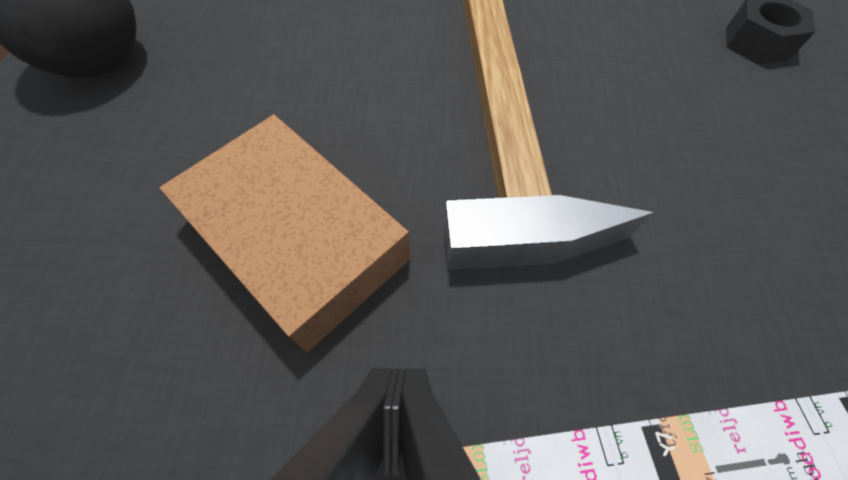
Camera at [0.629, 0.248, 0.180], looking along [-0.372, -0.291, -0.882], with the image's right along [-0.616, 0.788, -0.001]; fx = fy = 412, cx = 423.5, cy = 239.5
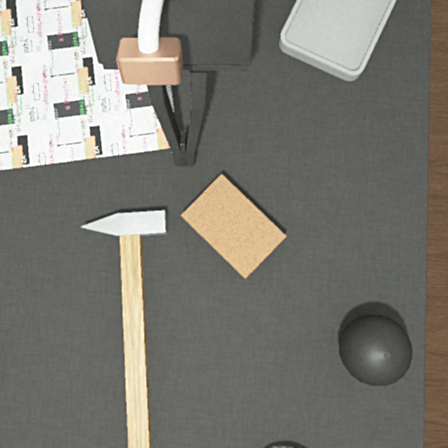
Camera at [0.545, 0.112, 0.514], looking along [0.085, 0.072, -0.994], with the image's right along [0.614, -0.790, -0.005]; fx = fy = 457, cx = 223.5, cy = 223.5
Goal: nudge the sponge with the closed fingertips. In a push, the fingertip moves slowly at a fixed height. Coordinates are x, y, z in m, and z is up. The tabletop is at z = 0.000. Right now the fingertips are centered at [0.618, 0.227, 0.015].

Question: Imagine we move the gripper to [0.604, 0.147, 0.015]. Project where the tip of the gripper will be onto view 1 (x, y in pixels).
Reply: [280, 253]

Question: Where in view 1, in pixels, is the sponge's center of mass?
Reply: [289, 224]

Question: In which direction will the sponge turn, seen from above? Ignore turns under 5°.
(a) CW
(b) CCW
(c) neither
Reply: a

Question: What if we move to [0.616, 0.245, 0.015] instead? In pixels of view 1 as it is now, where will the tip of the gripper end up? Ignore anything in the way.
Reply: [441, 424]
